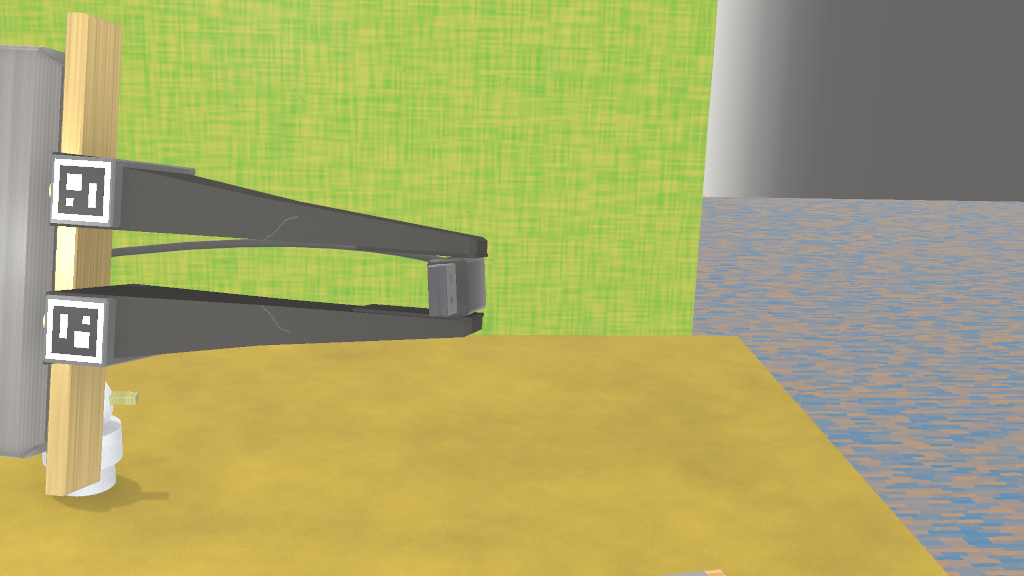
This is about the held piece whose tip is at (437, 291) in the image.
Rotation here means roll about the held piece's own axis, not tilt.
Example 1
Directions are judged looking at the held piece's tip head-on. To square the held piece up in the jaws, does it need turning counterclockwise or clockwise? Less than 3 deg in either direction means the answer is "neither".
clockwise

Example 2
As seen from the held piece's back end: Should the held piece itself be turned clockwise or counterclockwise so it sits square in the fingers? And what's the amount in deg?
6.0 deg counterclockwise

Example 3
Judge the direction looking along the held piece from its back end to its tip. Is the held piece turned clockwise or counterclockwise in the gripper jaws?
clockwise
